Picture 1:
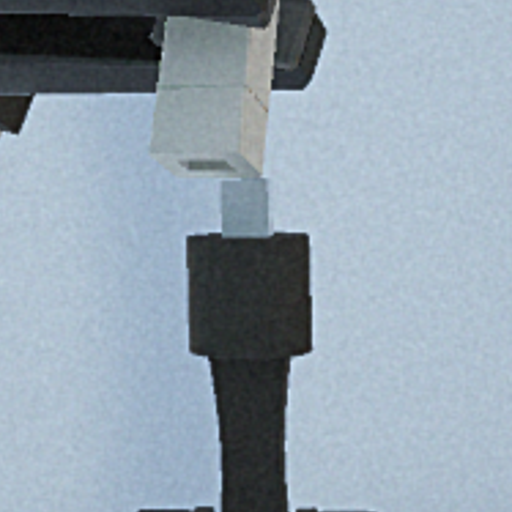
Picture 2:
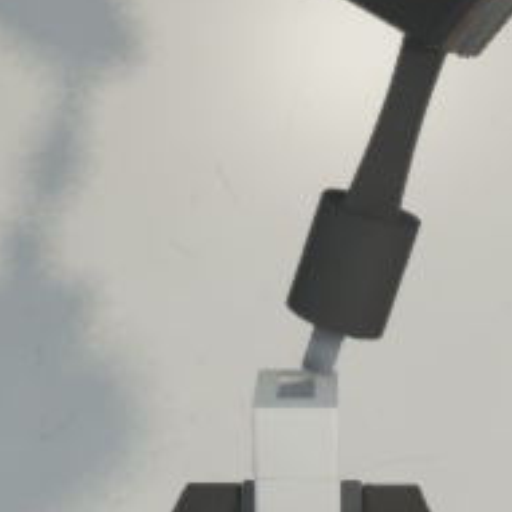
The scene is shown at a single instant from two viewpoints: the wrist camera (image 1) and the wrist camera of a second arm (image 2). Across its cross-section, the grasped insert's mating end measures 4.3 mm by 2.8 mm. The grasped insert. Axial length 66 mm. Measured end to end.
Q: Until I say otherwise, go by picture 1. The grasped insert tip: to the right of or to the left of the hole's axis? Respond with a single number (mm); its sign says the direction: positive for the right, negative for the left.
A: 3.8
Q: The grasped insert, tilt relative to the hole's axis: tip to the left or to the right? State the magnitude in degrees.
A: 8° left
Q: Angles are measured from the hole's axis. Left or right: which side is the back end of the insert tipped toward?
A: Right
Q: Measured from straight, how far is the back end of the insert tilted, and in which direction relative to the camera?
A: 18°, away from the camera
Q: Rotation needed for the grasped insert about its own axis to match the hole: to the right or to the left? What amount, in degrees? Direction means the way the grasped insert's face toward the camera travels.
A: 9° left
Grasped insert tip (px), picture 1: [246, 178]
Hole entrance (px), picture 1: [206, 165]
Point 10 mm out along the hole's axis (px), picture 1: [193, 272]
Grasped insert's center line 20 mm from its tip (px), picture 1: [252, 397]
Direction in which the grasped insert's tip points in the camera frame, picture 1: [-0.02, -1.00, 0.03]
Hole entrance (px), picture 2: [296, 387]
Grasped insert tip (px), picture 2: [318, 366]
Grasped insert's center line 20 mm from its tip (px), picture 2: [387, 161]
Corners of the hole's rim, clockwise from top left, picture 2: [278, 377], [315, 377], [314, 398], [275, 398]
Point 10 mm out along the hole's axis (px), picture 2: [292, 277]
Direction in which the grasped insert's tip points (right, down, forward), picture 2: [-0.30, 0.95, 0.12]
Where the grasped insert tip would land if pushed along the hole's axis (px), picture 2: [318, 373]
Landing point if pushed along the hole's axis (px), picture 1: [247, 171]
